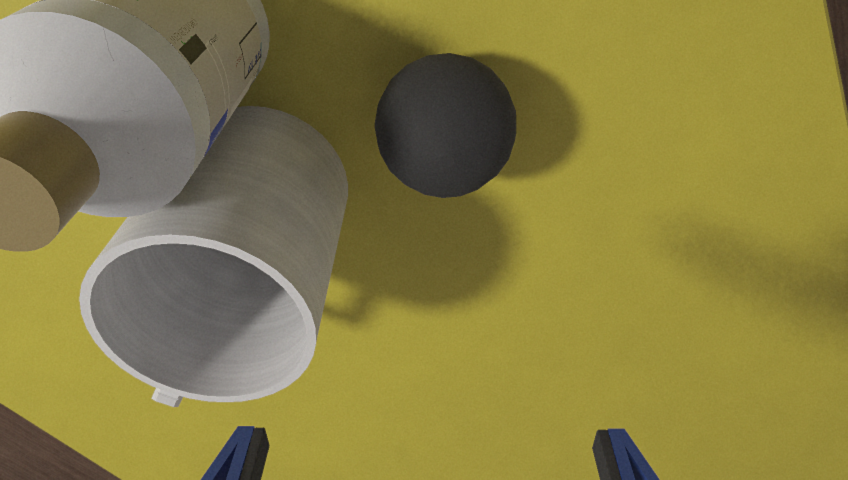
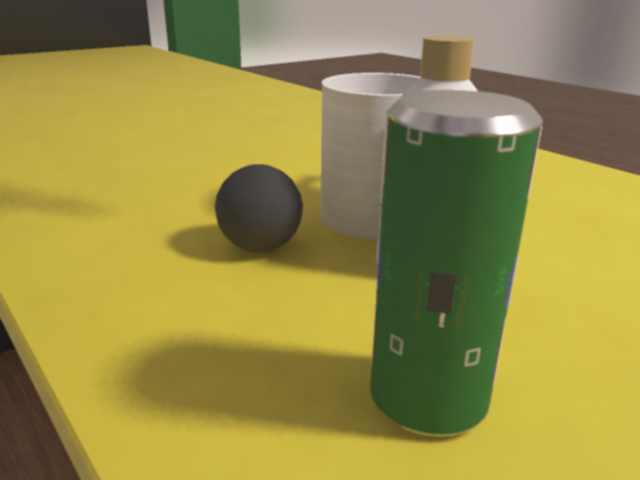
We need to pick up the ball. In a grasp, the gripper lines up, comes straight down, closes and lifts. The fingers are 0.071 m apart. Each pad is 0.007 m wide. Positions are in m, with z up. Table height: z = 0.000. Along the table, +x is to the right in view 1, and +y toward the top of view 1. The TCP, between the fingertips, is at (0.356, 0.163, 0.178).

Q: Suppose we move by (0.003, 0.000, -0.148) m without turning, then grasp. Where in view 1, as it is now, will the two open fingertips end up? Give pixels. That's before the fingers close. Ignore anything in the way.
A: (353, 134) and (521, 134)

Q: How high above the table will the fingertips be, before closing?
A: 0.030 m

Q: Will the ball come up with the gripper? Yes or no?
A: Yes

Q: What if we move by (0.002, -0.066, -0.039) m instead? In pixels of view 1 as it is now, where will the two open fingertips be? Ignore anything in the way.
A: (330, 454) and (540, 456)

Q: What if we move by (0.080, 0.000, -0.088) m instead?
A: (561, 214) and (773, 215)
